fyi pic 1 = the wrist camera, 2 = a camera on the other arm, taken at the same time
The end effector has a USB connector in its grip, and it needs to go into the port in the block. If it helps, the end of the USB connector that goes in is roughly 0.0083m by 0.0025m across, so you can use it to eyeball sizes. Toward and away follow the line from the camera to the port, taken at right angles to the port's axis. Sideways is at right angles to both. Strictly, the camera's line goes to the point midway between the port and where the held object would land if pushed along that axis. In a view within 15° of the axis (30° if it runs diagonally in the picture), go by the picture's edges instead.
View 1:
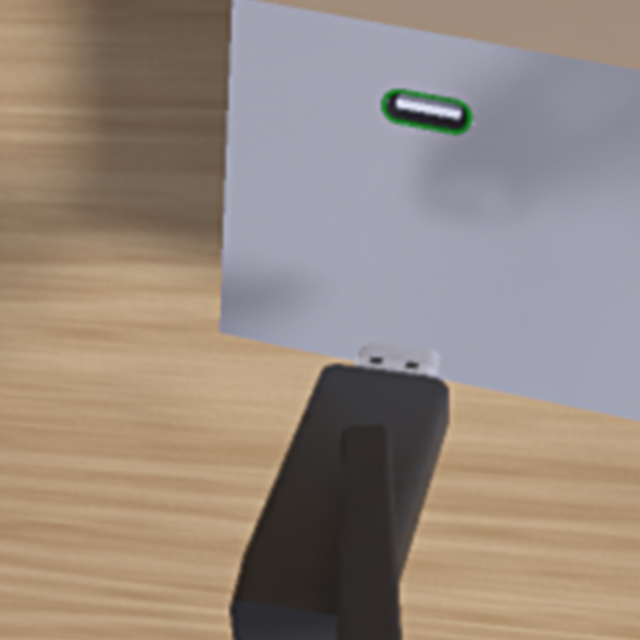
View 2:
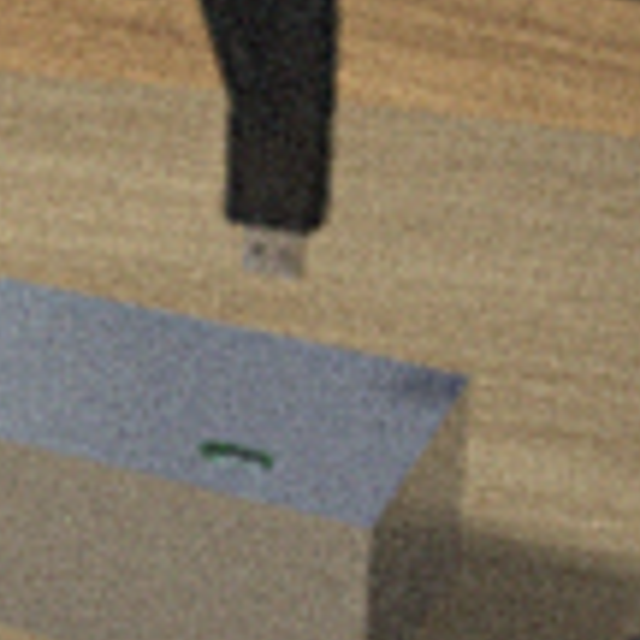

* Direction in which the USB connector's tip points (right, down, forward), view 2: [-0.06, 0.87, 0.49]
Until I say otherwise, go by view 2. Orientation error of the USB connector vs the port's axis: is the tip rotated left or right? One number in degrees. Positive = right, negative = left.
-2
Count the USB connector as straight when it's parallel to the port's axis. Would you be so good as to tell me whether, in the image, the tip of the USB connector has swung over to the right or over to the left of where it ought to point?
It has swung 2° over to the left.
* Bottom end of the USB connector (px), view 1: (401, 353)
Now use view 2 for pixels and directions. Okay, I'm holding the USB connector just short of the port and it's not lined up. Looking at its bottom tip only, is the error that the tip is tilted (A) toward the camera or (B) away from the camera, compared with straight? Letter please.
A
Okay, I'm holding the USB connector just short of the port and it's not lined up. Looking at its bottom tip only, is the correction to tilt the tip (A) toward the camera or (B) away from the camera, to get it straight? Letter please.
B
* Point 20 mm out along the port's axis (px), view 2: (235, 314)
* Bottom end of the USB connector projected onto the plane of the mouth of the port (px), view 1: (432, 275)
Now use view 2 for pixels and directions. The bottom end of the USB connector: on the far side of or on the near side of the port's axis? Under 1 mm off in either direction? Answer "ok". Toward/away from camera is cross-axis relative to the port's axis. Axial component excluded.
Far side
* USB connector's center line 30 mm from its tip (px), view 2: (284, 49)
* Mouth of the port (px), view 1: (426, 111)
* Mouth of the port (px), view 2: (235, 455)
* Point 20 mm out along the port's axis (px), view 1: (384, 196)
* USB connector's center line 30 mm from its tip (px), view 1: (327, 555)
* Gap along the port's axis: 16.6 mm
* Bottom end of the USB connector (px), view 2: (273, 272)
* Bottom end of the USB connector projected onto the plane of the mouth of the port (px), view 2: (272, 383)
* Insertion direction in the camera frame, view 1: [0.23, -0.59, 0.77]
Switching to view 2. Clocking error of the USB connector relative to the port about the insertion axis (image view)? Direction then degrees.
CCW 5 deg
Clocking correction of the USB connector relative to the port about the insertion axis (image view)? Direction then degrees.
CW 5 deg
